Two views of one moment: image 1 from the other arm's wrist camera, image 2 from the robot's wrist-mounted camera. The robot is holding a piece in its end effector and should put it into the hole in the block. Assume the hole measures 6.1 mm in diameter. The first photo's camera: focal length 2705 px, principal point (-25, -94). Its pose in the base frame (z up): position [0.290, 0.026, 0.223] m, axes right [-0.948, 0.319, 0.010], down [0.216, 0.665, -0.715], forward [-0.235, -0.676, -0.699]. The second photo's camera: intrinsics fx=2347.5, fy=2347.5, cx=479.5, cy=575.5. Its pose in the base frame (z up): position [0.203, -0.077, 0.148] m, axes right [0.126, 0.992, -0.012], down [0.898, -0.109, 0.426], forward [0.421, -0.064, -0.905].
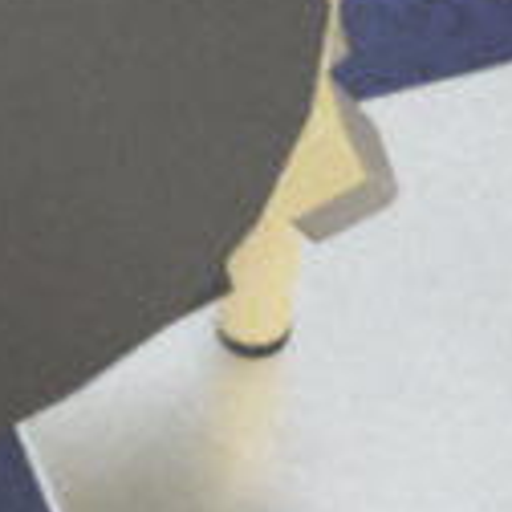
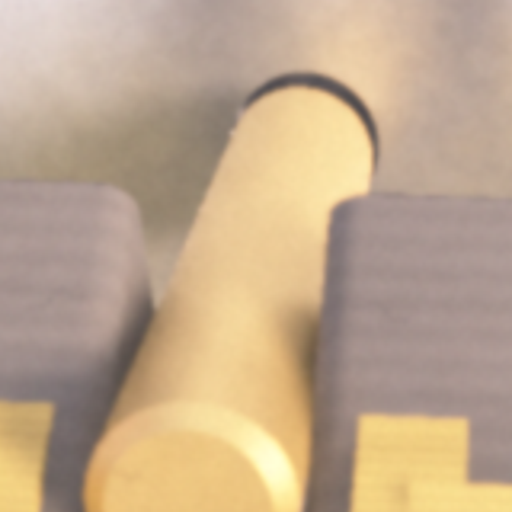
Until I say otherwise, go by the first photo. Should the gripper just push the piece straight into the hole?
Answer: Yes. It's lined up and straight, so guide it straight in.
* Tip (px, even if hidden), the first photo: (251, 318)
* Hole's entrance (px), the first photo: (252, 327)
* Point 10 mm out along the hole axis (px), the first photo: (263, 246)
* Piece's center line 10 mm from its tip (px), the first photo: (262, 237)
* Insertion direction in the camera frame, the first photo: [-0.01, 0.72, 0.70]
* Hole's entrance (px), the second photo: (305, 144)
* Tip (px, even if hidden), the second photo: (302, 154)
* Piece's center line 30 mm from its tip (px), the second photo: (218, 417)
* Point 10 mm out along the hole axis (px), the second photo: (284, 213)
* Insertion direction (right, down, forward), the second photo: [0.01, -0.43, 0.90]
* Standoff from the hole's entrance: 1 mm
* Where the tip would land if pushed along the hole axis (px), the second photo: (304, 148)
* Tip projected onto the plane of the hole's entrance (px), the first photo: (250, 326)
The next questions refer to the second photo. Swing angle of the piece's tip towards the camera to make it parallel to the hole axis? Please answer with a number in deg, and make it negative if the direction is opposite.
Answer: 0.2
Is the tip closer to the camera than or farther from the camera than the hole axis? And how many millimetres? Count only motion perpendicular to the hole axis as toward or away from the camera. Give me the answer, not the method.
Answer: 0 mm
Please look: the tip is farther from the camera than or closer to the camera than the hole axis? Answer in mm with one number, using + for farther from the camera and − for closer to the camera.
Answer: 0
